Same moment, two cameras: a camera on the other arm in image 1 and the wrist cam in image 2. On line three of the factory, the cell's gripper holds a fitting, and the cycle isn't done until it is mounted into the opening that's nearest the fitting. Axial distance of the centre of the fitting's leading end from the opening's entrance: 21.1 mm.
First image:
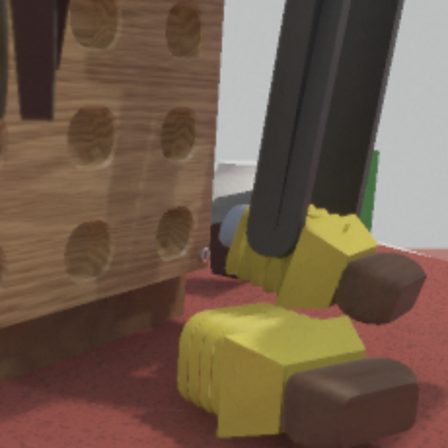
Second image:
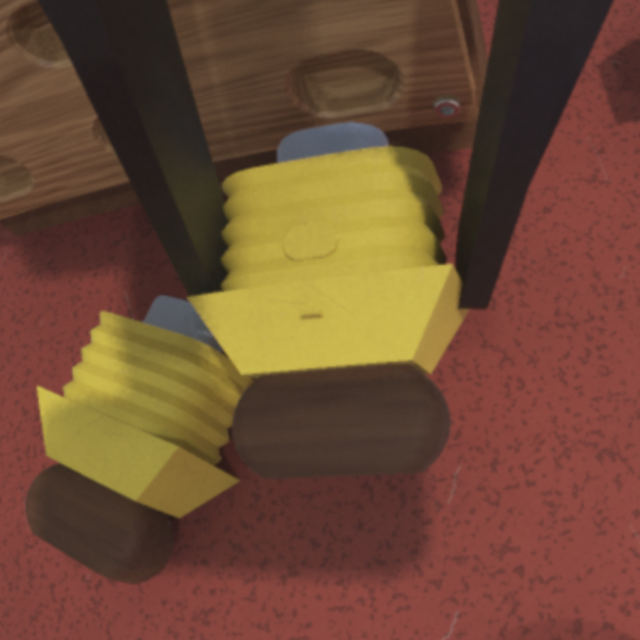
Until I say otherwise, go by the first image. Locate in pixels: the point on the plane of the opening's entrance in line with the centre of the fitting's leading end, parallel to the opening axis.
(177, 216)

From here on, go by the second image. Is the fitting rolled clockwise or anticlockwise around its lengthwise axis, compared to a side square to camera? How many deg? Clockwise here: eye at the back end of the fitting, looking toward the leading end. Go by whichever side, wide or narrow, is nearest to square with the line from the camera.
17° anticlockwise

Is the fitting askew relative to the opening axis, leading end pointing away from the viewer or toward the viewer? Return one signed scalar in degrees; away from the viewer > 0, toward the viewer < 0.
-14

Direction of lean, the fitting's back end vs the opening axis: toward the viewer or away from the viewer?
Away

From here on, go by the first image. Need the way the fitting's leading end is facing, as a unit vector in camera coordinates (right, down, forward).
[-0.75, -0.40, 0.53]

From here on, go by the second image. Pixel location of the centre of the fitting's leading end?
(332, 142)

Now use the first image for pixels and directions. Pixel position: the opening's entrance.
(175, 233)

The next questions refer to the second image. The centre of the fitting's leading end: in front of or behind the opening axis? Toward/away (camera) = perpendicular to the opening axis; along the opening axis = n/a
In front

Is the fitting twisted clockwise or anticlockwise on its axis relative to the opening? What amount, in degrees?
1° clockwise

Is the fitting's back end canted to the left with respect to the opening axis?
No

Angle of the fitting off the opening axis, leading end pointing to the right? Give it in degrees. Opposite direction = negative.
-6

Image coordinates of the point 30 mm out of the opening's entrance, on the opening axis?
(333, 201)

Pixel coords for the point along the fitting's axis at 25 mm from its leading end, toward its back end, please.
(336, 278)

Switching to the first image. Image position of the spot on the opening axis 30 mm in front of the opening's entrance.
(257, 245)

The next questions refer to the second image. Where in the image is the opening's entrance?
(344, 85)

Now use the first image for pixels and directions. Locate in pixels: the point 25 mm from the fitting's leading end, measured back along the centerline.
(305, 254)

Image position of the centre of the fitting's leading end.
(234, 223)

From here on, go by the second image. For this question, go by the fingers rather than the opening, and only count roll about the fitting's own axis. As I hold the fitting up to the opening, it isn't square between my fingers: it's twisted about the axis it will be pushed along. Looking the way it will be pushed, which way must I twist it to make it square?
Clockwise

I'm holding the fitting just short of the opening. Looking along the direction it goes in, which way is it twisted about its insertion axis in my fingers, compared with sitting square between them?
Counterclockwise

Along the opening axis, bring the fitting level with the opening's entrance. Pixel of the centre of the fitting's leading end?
(341, 64)
